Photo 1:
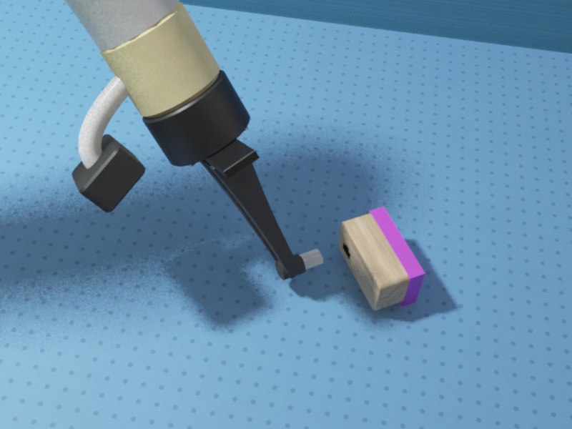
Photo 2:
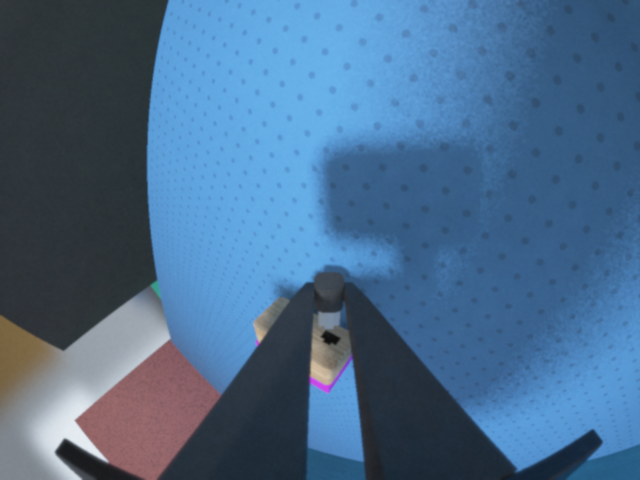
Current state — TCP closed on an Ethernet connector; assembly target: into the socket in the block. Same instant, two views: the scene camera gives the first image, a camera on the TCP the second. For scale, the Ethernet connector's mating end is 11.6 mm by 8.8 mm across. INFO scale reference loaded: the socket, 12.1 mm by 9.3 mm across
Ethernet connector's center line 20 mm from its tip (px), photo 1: (295, 265)
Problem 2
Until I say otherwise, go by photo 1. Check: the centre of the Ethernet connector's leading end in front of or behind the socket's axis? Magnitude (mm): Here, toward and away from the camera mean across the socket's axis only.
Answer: in front, 3.5 mm
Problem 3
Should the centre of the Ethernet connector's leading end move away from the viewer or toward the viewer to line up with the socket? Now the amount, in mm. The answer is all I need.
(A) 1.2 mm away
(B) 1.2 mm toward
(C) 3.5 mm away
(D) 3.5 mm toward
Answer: C
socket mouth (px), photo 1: (346, 251)
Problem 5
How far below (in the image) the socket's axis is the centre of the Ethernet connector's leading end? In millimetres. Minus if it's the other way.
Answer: -2.2
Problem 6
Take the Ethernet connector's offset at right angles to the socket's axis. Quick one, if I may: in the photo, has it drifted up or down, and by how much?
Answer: Up, 2.2 mm
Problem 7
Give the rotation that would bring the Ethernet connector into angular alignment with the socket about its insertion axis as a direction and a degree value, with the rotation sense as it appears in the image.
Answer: clockwise 33 deg
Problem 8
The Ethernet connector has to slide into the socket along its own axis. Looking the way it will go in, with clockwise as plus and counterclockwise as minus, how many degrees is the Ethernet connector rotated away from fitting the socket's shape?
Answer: -33°
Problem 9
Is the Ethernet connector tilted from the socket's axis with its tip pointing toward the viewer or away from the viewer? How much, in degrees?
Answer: away, 1°
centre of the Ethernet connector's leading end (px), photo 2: (328, 321)
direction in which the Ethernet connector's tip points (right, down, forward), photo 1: [0.91, -0.31, 0.29]
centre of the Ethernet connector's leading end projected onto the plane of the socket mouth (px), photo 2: (327, 342)
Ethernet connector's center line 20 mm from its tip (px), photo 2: (329, 297)
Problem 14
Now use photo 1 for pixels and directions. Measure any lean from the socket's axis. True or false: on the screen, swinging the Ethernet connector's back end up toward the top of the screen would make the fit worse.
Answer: False
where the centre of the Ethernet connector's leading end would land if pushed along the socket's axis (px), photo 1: (347, 247)
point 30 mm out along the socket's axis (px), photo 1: (309, 262)
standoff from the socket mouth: 22.2 mm
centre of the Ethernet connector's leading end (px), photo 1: (319, 256)
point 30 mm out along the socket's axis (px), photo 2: (333, 308)
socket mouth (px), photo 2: (330, 337)
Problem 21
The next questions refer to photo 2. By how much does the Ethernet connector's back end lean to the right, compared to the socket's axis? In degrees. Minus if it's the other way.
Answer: -2
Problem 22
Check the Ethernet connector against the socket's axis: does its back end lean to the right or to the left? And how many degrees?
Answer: left, 2°
